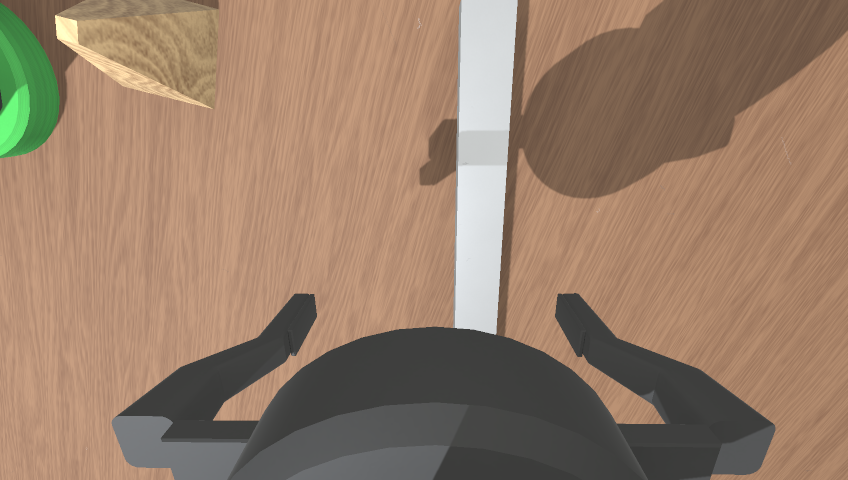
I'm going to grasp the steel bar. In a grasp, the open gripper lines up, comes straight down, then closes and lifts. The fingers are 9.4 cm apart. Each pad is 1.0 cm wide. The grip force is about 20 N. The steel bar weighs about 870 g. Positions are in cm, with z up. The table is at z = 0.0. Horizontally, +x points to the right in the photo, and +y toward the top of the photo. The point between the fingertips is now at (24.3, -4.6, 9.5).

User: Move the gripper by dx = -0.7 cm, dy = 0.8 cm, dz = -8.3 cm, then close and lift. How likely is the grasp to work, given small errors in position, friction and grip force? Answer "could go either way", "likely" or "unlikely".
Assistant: could go either way
